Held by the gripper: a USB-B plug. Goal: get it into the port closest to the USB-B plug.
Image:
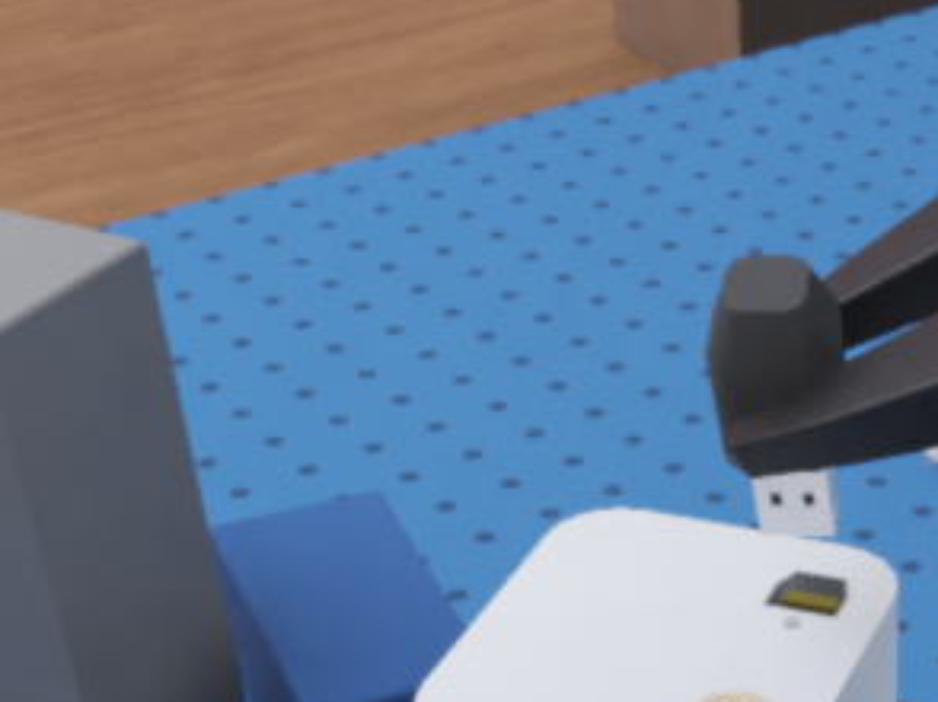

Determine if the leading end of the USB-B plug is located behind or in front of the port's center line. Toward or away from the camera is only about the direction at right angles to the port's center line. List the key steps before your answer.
Tip at (801, 513), port at (810, 593)
Gap along the axis ≈ 11.9 mm
Pushed straight in, it lands at (803, 604)
Its miss has a component of 11.3 px toward the viewer
Scale that way ≈ 4.78 px/mm
Offset = 11.3 / 4.78 = 2.4 mm
So: In front
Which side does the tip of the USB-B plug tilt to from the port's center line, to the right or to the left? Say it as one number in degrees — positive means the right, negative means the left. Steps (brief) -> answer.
Tip at (801, 513)
30 mm back along its center line: (767, 297)
If it were straight, that would be at (794, 255)
The difference has a component of 27.5 px to the left
At about 9.97 px/mm, that's 27.5 / 9.97 = 2.8 mm
Its tail end leans asin(2.8 / 30) = 5° that way, so its tip points to the right
So: +5
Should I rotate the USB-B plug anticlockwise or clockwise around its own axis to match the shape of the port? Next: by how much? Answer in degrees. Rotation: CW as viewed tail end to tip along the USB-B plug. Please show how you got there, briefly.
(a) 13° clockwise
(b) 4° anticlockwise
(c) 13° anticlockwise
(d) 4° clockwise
Across its tip, its midline runs from (765, 513) to (837, 512)
Matched to the port, that would run from (767, 507) to (836, 518)
So it's rolled about 13° anticlockwise
So: a
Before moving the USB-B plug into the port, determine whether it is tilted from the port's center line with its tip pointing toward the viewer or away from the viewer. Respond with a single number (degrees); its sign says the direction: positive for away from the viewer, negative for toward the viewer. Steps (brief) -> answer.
If it were straight, the USB-B plug would be seen about 59° from end-on
It's seen about 45° from end-on
Its tail end leans 59 - 45 = 14° toward the viewer, so its tip points away from the viewer
So: +14
